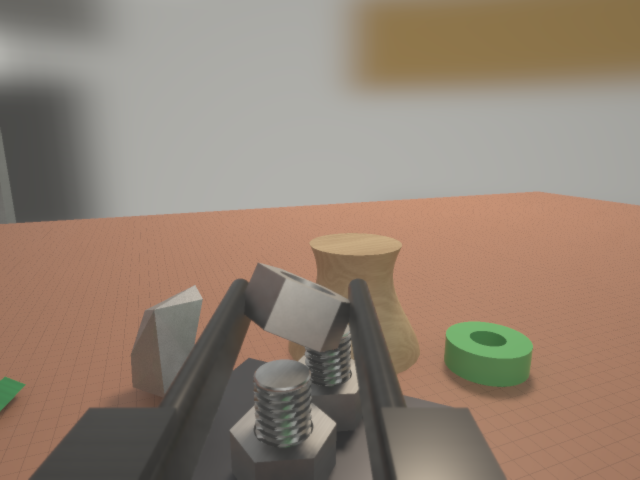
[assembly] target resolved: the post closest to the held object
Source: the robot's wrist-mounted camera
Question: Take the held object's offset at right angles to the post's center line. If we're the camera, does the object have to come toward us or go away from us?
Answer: toward us

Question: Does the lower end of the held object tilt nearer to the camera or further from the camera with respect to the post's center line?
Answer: nearer

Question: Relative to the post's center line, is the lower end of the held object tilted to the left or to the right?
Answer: left

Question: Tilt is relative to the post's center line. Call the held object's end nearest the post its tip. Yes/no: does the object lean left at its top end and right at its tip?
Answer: no

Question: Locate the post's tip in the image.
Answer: x=282, y=372

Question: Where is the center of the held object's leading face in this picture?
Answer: x=288, y=329

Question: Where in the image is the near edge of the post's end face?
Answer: x=282, y=388

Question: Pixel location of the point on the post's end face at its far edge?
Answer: x=282, y=359

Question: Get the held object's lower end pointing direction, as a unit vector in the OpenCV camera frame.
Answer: [-0.40, 0.92, -0.03]

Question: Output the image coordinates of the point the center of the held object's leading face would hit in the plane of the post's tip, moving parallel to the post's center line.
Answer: x=288, y=365
